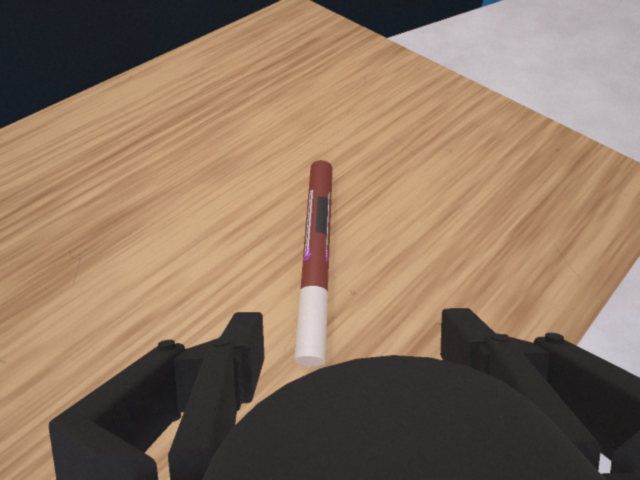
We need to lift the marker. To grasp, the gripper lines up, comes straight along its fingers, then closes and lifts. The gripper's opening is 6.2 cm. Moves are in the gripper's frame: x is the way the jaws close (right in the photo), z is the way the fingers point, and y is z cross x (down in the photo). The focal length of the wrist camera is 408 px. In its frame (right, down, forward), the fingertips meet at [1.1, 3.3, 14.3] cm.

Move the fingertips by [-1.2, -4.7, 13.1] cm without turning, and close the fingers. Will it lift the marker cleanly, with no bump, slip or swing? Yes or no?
No
